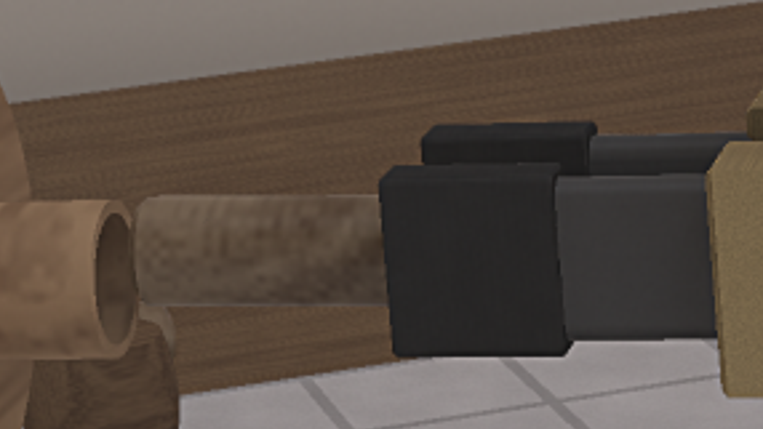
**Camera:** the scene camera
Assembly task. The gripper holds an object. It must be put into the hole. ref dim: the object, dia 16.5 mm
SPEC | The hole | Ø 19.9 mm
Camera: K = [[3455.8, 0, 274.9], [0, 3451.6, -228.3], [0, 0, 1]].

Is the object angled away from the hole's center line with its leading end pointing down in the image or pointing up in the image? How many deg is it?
up, 1°
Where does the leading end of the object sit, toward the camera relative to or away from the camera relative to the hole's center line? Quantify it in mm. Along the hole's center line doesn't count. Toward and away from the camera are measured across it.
toward, 1.2 mm
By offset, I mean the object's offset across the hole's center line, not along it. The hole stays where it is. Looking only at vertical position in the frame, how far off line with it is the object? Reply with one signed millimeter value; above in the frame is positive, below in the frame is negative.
+4.0 mm
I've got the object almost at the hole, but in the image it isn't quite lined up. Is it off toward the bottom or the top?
top
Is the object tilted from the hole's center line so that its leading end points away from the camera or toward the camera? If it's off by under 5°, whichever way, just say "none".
none
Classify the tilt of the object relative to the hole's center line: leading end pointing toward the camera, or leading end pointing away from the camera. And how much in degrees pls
toward, 2°
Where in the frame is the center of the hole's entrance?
(116, 278)
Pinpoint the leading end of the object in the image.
(141, 251)
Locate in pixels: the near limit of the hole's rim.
(94, 279)
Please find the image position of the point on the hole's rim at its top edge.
(115, 212)
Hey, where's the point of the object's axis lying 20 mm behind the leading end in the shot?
(269, 251)
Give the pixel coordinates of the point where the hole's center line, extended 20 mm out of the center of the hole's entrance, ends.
(242, 276)
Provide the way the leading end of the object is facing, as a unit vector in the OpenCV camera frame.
[-0.97, 0.04, 0.24]
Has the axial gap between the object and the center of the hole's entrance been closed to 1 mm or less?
no
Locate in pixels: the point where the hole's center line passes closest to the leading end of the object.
(144, 278)
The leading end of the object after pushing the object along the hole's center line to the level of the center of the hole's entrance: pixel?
(113, 252)
